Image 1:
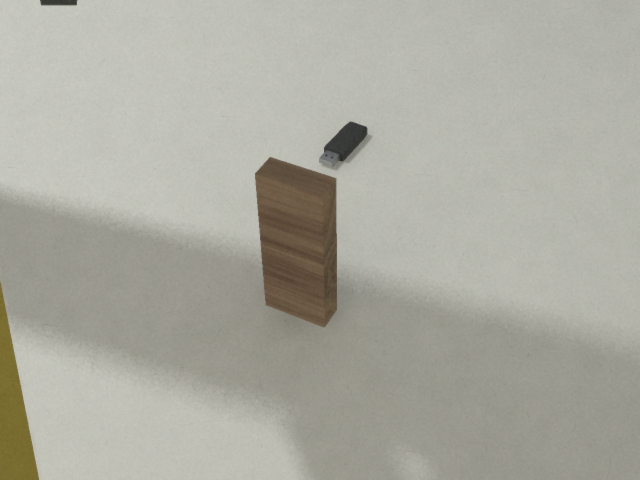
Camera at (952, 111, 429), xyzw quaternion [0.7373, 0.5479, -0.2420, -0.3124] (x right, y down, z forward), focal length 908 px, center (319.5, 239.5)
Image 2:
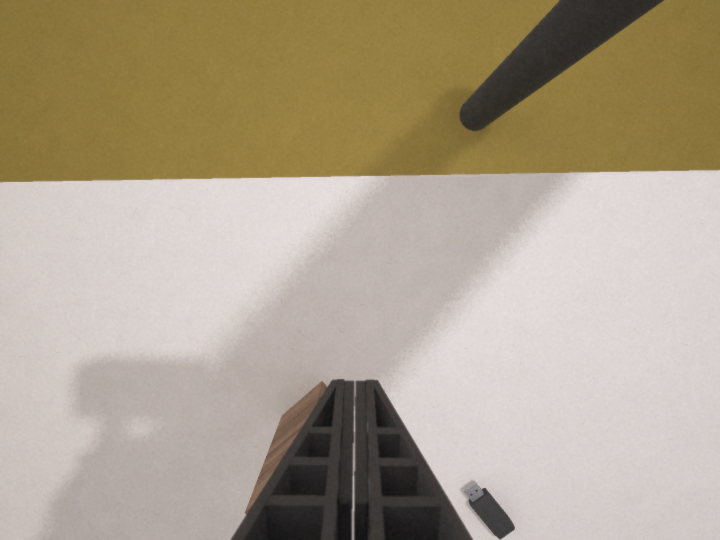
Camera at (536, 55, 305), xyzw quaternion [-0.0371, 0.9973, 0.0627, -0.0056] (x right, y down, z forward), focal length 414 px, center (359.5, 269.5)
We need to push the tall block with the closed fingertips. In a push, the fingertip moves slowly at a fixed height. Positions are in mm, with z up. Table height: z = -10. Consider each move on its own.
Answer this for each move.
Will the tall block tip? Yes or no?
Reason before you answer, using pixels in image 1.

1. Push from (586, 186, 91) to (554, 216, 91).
Center of mass: (298, 246)
Path: (270, 221) to (308, 175)
The push is 101 mm up, and the edge of the base is 9 mm past the center of mass.
Tipping takes table friction over about 0.1, and most tables have more.
Answer: Yes

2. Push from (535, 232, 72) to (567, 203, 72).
Center of mass: (298, 246)
Path: (324, 176) to (293, 218)
The push is 82 mm up, and the edge of the base is 9 mm past the center of mass.
Tipping takes table friction over about 0.1, and most tables have more.
Answer: Yes
